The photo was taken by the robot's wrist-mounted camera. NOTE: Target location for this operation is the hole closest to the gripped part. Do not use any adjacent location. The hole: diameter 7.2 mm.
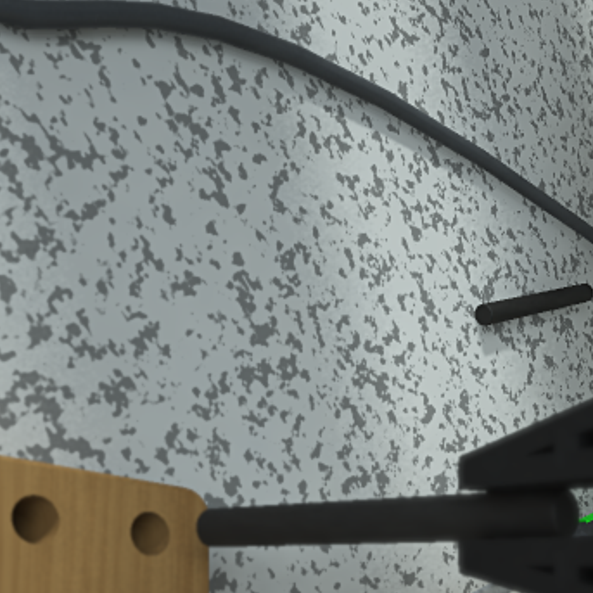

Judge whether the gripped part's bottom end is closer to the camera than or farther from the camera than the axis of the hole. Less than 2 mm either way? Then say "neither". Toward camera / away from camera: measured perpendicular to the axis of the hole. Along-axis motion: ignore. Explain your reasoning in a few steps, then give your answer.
Tip at (211, 528), hole at (150, 533)
Gap along the axis ≈ 11.1 mm
Pushed straight in, it lands at (166, 534)
Its miss has a component of 16.0 px farther from the camera
Scale that way ≈ 5.27 px/mm
Offset = 16.0 / 5.27 = 3.0 mm
Answer: farther
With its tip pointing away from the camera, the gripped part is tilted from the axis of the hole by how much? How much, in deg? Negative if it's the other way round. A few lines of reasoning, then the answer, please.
If it were straight, the gripped part would be seen about 39° from end-on
It's seen about 38° from end-on
Its back end leans 39 - 38 = 1° closer to the camera, so its tip points farther from the camera
Answer: +1
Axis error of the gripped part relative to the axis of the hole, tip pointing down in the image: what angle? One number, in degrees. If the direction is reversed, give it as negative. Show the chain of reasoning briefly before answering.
Tip at (211, 528)
50 mm back along its center line: (464, 517)
If it were straight, that would be at (465, 488)
The difference has a component of 29.1 px down in the image
At about 7.82 px/mm, that's 29.1 / 7.82 = 3.7 mm
Its back end leans asin(3.7 / 50) = 4° that way, so its tip points up in the image
Answer: -4
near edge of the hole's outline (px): (130, 536)
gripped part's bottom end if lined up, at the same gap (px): (194, 526)
